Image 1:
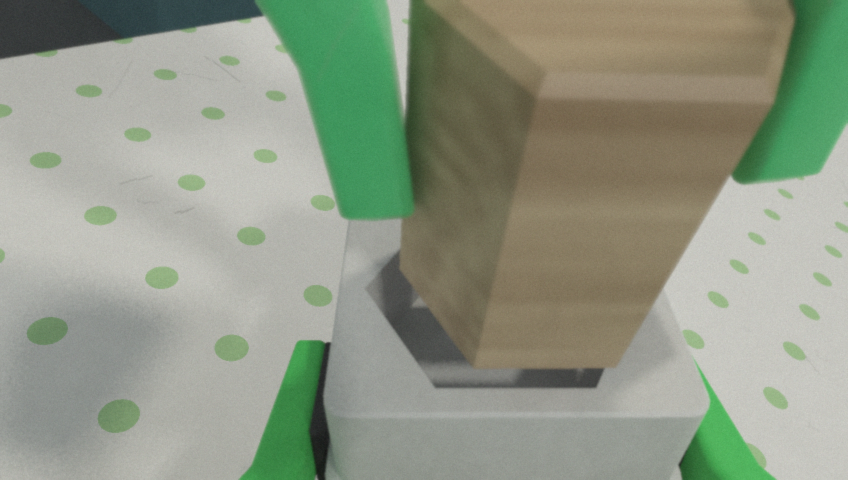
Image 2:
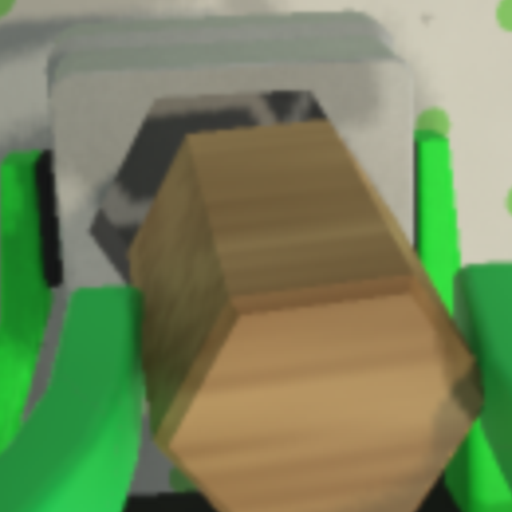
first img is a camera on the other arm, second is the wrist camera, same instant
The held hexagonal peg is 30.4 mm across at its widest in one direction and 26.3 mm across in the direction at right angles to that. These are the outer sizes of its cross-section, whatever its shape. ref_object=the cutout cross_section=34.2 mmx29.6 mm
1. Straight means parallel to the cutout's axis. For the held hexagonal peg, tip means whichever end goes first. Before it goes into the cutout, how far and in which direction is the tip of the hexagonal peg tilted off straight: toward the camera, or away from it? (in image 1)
8° away from the camera
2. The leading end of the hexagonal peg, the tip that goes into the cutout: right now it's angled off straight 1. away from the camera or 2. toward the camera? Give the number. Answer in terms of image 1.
1
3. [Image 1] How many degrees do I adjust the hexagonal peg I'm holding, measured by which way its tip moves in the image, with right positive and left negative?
5°
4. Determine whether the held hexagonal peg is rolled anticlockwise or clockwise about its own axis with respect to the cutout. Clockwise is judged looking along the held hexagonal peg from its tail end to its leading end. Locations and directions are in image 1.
anticlockwise
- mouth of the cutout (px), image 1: [502, 288]
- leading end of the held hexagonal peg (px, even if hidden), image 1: [525, 274]
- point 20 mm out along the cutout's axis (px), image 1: [518, 151]
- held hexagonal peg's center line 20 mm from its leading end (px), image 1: [562, 148]
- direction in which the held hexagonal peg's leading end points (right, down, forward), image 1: [-0.05, 0.65, 0.76]
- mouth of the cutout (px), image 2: [238, 221]
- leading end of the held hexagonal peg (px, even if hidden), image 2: [263, 231]
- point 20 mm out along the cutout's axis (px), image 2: [254, 285]
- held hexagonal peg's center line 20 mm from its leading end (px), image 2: [294, 324]
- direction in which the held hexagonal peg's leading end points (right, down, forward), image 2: [-0.22, -0.46, 0.86]
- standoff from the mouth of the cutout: 2.8 mm
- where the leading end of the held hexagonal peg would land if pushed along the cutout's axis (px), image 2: [260, 223]
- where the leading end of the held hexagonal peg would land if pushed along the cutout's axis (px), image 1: [523, 290]
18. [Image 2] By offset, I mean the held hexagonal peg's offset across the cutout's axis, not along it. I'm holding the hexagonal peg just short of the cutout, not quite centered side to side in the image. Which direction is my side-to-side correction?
Leftward.
